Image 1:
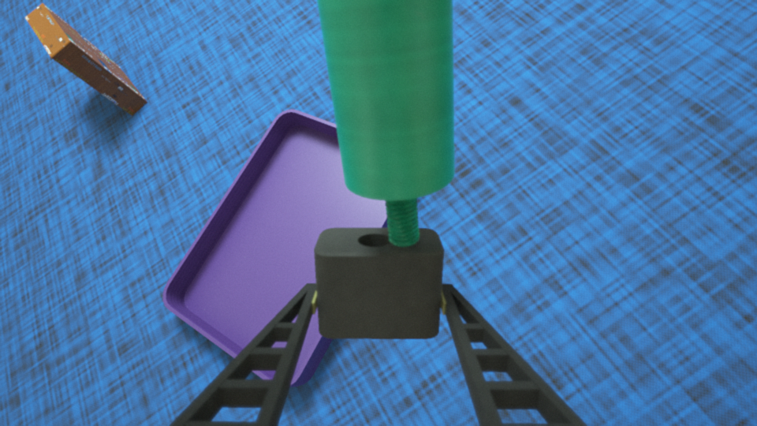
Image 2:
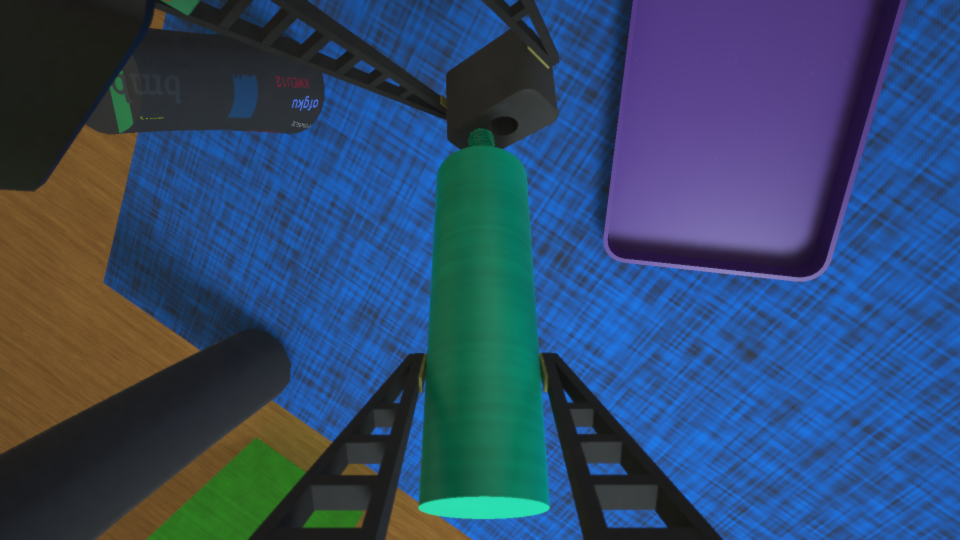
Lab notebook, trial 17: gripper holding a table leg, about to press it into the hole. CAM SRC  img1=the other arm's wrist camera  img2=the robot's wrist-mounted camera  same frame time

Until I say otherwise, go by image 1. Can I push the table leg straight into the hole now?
No. Swing the table leg's back end 5.5 degrees right and 10.8 degrees farther from the camera, pivoting on its tip. Move the table leg 9.7 mm left and 1.0 mm farther from the camera. Then push it straight in.

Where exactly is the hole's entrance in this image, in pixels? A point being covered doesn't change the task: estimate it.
(374, 240)

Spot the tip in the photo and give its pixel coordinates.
(404, 238)

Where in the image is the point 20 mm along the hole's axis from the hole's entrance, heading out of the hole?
(374, 180)

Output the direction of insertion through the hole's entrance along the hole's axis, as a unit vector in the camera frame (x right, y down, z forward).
[0.00, 0.94, 0.33]

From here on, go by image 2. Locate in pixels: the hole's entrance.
(503, 126)

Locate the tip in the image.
(481, 137)

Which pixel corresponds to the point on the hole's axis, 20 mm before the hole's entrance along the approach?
(506, 171)

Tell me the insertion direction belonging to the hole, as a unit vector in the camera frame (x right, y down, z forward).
[-0.04, -0.92, 0.38]

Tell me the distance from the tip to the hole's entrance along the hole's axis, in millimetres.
1.1 mm

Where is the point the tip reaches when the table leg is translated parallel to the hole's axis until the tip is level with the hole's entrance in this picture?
(481, 135)

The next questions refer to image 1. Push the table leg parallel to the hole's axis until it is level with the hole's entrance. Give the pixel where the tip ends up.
(404, 241)

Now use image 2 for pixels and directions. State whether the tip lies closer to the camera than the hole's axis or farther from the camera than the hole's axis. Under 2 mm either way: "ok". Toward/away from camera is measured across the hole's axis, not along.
farther

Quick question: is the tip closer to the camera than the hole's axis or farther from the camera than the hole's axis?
farther

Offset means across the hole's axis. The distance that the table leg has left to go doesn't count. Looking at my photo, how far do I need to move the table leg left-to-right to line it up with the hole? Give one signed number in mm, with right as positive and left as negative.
+8.6 mm

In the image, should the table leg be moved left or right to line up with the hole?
Right
